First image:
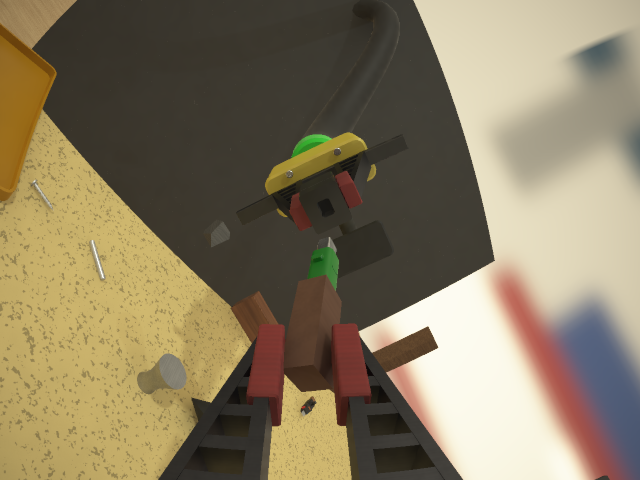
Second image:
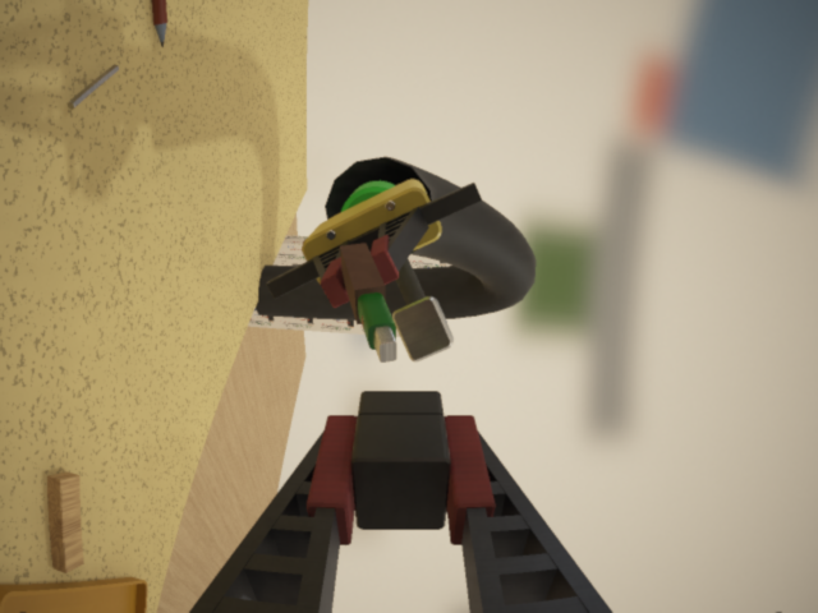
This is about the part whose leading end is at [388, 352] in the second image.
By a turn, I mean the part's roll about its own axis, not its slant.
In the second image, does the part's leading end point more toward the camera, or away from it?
toward
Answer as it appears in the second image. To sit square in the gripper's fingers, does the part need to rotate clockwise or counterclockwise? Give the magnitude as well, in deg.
counterclockwise, 25°
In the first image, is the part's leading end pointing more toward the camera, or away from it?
away
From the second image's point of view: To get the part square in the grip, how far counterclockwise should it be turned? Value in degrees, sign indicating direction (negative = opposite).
25
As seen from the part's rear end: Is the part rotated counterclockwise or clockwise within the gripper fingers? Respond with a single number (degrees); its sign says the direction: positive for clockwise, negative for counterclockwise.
-25
